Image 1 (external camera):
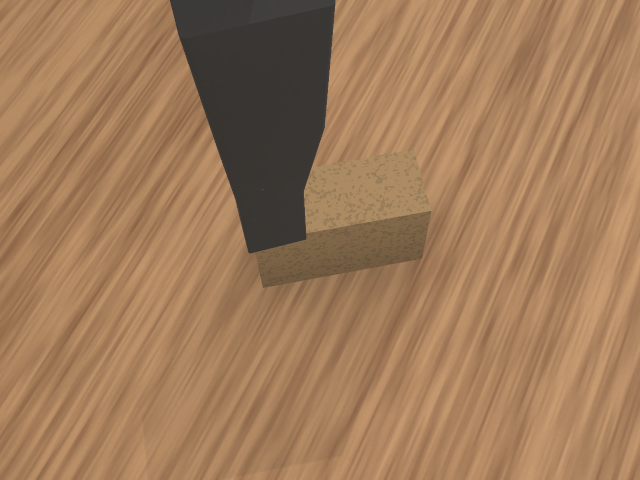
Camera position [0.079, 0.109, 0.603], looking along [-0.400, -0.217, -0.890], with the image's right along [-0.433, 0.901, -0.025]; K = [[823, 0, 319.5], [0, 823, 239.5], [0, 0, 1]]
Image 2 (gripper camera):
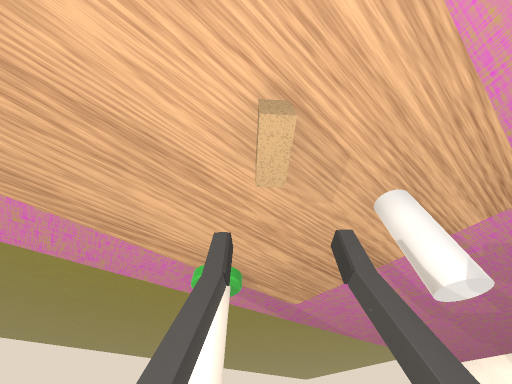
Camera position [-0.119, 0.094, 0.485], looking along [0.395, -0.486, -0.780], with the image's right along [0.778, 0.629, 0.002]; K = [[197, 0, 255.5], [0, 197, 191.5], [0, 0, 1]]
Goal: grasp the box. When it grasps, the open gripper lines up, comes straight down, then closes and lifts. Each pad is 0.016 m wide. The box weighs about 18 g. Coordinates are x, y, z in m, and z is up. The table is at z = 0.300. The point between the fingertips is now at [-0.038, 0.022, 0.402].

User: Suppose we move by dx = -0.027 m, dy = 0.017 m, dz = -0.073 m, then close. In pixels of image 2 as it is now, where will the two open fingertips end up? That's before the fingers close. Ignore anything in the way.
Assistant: [225, 149] and [303, 147]

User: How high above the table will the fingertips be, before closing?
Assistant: 0.030 m

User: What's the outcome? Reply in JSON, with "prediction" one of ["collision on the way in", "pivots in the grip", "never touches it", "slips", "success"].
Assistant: {"prediction": "success"}

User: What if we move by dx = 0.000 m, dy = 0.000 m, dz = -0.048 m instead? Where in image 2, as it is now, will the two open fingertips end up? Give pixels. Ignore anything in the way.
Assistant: [237, 194] and [315, 192]

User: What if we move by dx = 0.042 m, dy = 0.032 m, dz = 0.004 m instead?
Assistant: [311, 246] and [414, 244]
